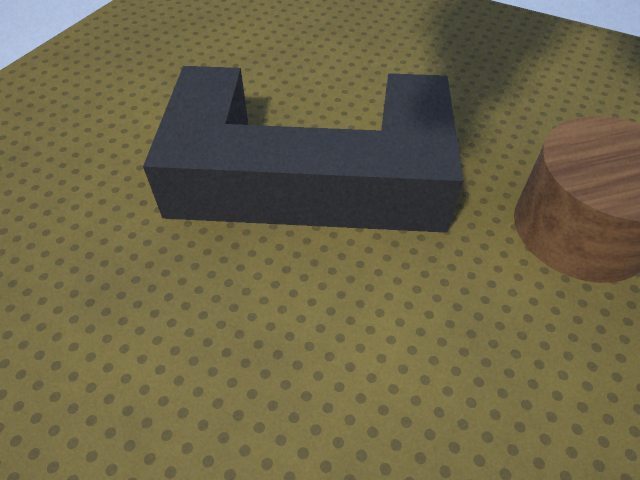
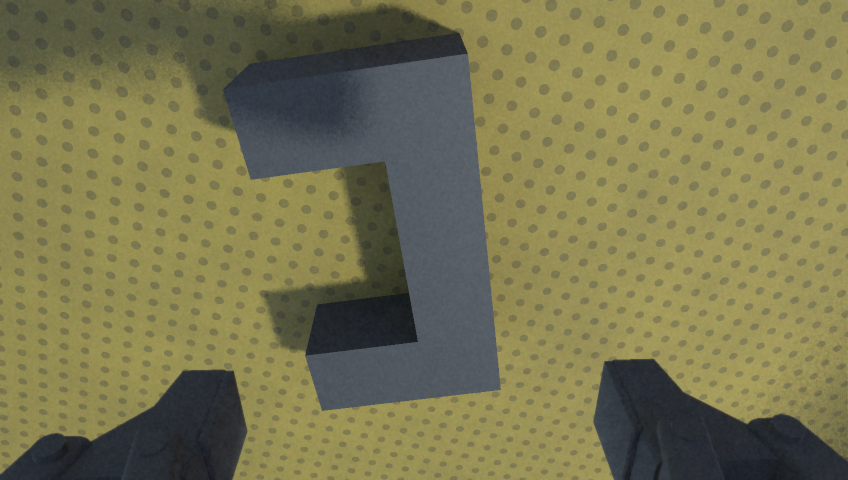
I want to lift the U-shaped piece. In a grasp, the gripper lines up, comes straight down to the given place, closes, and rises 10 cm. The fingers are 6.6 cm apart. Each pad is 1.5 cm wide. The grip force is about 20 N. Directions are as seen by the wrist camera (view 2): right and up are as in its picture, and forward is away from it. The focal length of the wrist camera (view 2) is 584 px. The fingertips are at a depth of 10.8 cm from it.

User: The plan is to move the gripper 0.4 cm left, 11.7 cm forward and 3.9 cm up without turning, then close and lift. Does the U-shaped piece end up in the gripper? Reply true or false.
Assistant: true

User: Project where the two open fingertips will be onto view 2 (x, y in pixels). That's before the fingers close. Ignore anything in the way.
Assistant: (326, 214) and (497, 210)

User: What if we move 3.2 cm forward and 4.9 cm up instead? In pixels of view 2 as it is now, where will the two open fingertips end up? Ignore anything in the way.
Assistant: (282, 157) and (558, 151)

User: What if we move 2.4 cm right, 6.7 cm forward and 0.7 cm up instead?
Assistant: (390, 315) and (609, 310)

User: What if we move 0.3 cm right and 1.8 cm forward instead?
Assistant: (280, 378) and (586, 370)

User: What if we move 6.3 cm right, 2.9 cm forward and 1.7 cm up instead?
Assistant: (547, 294) and (826, 287)

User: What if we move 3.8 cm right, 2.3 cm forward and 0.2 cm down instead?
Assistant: (443, 379) and (737, 372)
